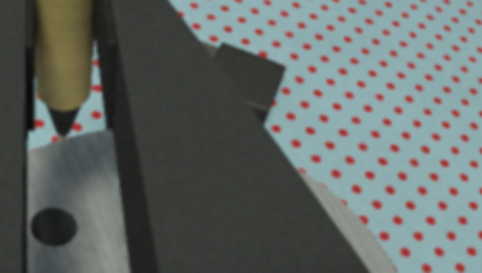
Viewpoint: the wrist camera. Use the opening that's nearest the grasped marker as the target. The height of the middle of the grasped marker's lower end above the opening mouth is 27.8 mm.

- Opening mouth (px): (53, 226)
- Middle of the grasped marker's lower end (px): (62, 142)
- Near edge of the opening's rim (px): (51, 246)
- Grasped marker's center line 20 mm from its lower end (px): (64, 85)
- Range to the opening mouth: 19.5 cm
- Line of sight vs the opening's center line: 34.1°
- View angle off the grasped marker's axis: 34.7°
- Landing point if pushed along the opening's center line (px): (53, 215)
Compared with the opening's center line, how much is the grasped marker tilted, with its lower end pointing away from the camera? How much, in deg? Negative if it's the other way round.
5.6
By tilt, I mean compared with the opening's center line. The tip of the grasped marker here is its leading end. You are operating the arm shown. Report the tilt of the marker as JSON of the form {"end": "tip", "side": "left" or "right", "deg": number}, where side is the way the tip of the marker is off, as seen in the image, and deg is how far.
{"end": "tip", "side": "right", "deg": 3.3}
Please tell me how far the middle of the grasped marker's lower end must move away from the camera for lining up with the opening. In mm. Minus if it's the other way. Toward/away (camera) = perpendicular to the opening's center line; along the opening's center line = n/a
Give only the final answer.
-3
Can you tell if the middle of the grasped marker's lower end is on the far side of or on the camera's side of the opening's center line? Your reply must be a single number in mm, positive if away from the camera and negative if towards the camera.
3
